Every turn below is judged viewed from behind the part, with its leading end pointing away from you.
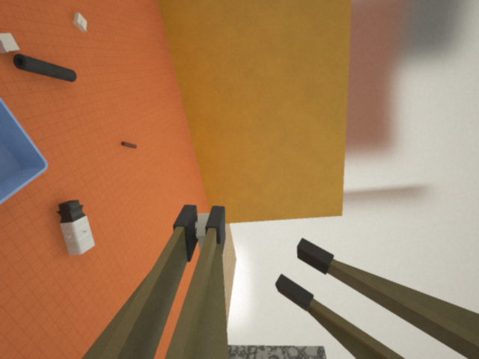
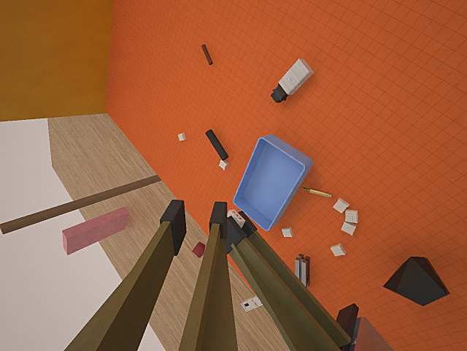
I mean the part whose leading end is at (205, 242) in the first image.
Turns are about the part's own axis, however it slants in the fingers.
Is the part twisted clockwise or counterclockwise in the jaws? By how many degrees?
counterclockwise, 8°
